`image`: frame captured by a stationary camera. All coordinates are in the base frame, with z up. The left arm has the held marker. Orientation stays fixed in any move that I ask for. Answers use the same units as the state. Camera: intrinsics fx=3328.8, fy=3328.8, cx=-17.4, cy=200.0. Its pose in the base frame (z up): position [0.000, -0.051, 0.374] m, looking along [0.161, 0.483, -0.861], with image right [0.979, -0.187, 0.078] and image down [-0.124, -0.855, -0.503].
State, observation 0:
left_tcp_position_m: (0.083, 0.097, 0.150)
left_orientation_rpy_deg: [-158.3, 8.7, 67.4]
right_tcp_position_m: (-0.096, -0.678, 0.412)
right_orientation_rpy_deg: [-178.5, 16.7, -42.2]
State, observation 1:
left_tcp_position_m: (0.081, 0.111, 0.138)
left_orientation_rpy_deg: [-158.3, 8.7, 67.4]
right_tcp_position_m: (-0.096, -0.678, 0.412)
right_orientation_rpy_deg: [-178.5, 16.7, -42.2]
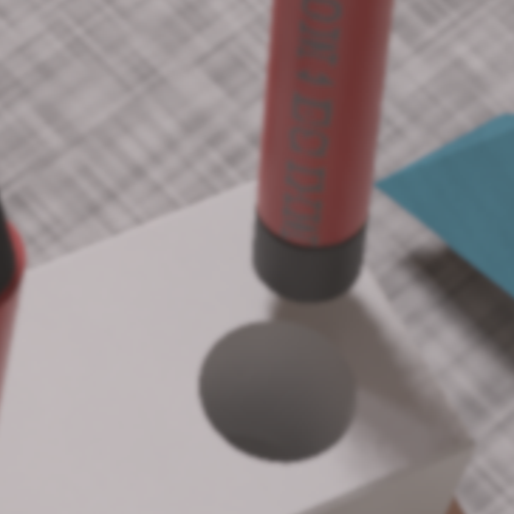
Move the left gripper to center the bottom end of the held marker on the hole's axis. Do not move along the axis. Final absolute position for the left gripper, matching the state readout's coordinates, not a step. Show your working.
Now at (0.081, 0.111, 0.138)
Move by (-0.005, -0.010, 0.000)
x: 0.081 - 0.005 = 0.076
y: 0.111 - 0.010 = 0.101
z: 0.138 + 0.000 = 0.138
=> (0.076, 0.101, 0.138)
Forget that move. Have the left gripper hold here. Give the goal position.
(0.081, 0.111, 0.138)
